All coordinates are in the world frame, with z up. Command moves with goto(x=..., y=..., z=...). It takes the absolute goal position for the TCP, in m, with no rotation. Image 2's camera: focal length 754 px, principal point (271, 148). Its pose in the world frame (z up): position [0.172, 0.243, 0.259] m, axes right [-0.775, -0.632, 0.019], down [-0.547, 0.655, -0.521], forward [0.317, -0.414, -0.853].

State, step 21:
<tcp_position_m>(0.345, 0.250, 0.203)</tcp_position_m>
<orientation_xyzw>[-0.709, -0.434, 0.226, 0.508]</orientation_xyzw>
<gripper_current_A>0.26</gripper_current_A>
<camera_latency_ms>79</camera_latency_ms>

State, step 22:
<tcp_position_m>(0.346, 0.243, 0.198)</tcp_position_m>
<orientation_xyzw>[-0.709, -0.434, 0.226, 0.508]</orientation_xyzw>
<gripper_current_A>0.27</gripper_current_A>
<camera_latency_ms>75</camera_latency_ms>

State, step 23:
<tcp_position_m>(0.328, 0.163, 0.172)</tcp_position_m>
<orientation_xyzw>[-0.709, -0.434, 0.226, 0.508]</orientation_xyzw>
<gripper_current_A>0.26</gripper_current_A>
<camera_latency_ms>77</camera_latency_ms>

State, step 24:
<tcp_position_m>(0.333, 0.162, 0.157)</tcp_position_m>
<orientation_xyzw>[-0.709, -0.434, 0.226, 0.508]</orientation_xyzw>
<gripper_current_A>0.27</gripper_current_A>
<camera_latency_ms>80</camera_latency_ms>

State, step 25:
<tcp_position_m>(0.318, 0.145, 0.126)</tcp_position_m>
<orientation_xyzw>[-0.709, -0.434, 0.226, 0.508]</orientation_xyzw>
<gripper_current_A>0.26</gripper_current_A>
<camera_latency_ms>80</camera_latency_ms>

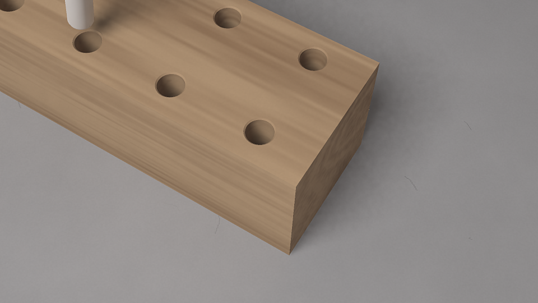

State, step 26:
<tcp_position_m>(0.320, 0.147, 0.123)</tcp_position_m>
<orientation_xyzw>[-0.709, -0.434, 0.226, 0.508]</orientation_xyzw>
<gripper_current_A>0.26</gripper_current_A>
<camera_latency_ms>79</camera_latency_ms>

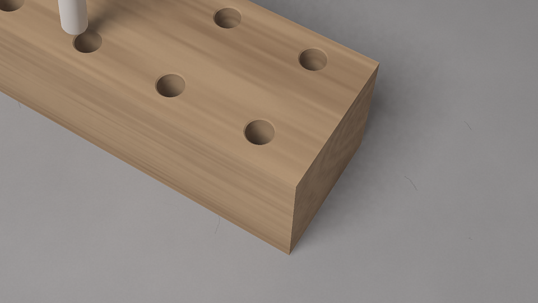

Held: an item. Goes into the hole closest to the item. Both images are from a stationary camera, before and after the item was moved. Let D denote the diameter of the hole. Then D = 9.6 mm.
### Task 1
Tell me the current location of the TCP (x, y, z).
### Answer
(0.320, 0.147, 0.123)
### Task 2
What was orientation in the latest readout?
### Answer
[-0.709, -0.434, 0.226, 0.508]
